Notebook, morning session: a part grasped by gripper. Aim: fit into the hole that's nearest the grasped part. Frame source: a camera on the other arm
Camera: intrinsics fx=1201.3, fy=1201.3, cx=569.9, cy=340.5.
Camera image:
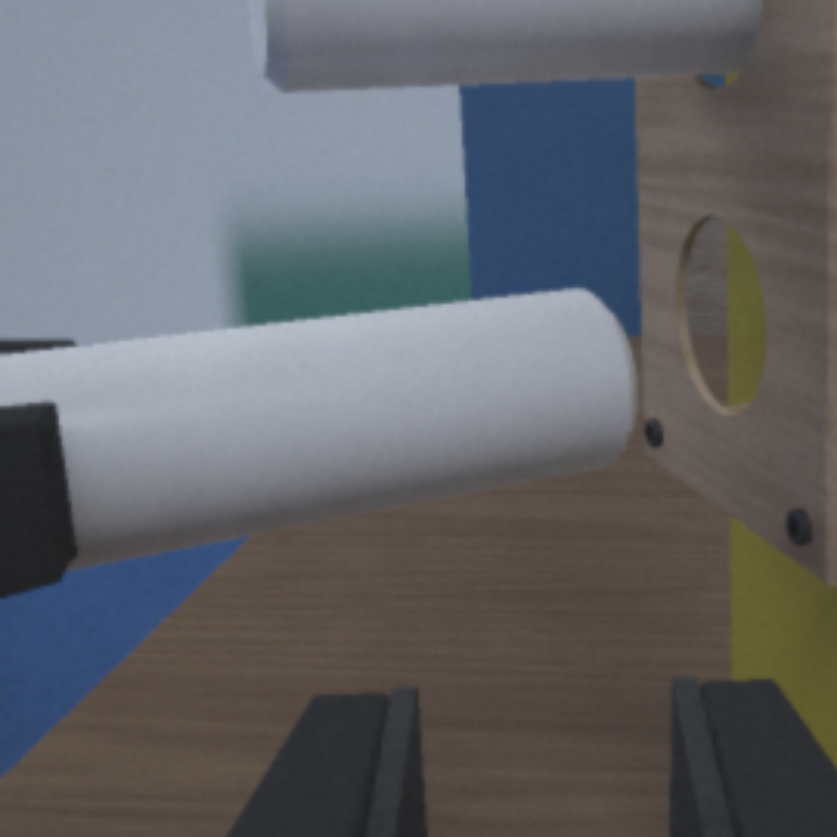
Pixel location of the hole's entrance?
(717, 316)

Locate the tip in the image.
(600, 376)

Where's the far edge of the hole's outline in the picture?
(677, 322)

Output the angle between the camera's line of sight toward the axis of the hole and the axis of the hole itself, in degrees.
64.2°

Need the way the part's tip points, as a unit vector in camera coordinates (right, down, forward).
[0.89, -0.12, 0.44]

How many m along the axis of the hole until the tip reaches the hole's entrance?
0.018 m

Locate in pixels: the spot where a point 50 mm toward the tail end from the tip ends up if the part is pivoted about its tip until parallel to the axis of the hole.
(188, 429)

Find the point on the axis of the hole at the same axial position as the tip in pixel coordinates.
(591, 330)

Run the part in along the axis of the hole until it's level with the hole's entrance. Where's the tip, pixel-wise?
(727, 360)

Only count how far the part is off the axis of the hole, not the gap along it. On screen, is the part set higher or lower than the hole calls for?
lower

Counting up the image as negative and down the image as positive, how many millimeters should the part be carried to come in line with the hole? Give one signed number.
-6 mm

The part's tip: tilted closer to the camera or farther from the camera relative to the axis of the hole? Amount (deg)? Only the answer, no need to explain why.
farther, 7.3°

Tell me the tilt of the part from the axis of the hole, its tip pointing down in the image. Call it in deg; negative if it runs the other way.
-1.1

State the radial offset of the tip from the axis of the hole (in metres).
0.006 m
